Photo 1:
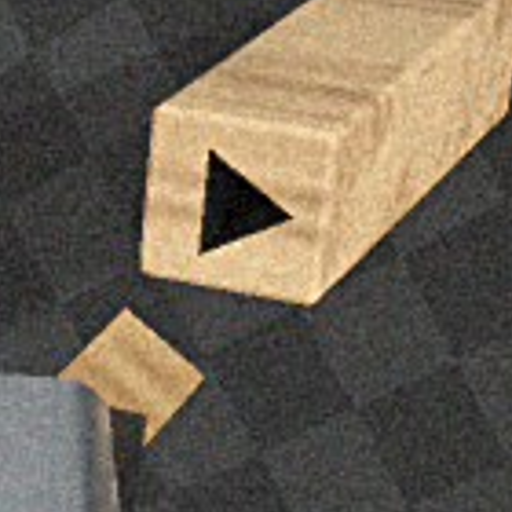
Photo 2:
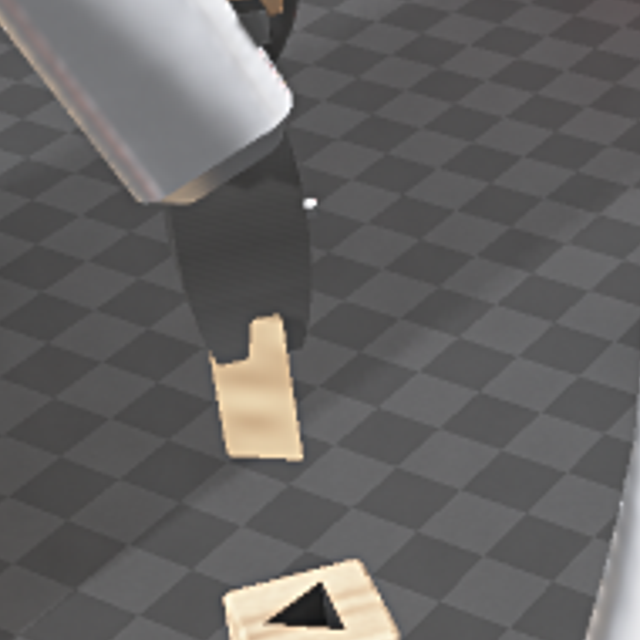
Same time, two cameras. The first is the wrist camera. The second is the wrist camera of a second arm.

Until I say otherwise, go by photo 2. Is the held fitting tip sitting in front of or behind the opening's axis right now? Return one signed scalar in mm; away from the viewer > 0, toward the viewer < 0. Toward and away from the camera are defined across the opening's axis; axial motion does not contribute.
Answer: +4.6

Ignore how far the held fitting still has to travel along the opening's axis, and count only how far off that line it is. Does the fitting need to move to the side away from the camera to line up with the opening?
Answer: No

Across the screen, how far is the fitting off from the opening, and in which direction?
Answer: 1.1 mm to the left

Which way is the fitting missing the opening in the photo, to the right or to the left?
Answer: It's missing it to the left.

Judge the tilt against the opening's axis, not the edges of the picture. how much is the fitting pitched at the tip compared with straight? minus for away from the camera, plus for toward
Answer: +4°
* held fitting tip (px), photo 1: [149, 361]
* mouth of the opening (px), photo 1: [233, 207]
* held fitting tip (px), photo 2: [272, 446]
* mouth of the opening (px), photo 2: [309, 611]
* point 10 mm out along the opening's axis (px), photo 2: [295, 498]
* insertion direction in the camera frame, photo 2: [0.00, 0.76, 0.65]
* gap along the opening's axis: 11.3 mm
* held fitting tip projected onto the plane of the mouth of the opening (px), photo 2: [289, 572]
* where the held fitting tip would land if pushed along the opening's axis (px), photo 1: [226, 292]

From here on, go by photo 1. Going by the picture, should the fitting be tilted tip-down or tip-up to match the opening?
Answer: tip-down

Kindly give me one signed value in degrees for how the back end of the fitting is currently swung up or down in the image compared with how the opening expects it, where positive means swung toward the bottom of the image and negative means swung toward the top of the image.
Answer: +4°
